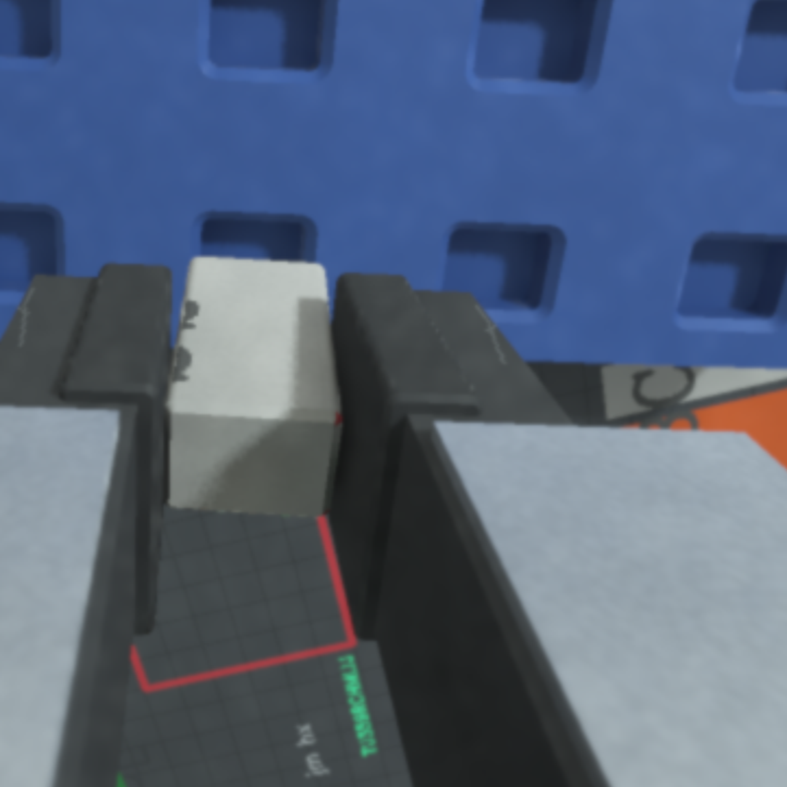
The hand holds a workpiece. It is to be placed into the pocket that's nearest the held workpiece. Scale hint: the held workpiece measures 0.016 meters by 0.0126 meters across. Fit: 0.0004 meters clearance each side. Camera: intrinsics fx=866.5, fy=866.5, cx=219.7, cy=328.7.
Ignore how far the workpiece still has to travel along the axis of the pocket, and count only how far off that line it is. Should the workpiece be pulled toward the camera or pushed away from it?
pushed
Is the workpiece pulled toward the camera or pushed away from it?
pulled
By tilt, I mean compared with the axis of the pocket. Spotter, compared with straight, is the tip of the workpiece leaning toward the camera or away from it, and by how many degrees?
Toward the camera, 9°
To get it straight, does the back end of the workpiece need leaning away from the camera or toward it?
Toward the camera
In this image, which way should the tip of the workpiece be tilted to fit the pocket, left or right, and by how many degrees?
Left, 6 degrees
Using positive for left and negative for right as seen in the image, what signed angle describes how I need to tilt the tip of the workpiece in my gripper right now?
6°
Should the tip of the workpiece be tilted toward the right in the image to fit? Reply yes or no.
no
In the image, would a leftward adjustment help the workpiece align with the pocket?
No
